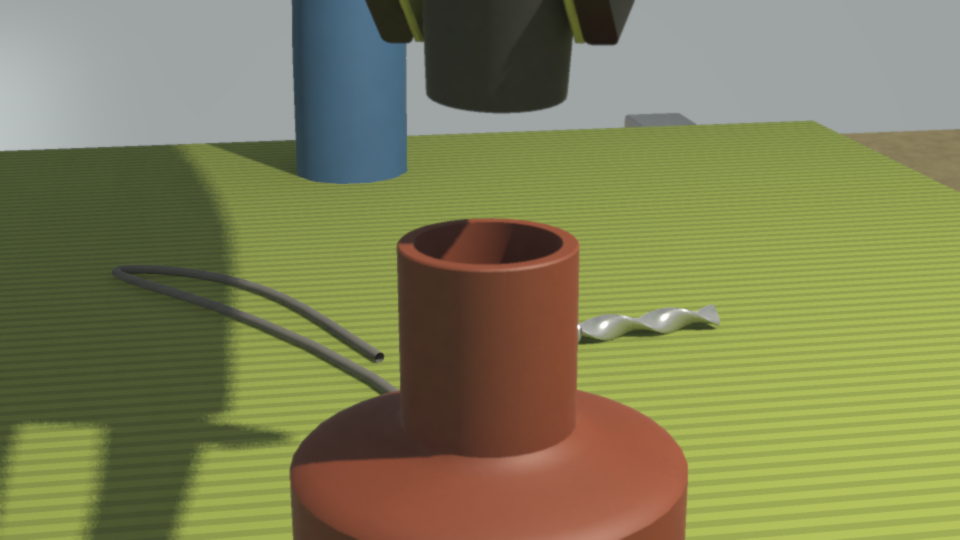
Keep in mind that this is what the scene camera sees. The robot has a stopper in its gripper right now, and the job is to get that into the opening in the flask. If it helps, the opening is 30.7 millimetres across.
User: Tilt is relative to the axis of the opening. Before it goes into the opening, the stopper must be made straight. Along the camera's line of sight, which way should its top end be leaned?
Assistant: Away from the camera

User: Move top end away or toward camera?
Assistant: away

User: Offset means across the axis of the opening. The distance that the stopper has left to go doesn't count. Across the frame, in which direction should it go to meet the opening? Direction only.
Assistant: left

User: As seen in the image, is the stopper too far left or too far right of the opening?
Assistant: Too far right

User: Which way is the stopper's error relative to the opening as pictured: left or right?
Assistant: Right

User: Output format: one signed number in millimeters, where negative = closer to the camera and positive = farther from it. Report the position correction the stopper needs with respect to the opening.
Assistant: -7
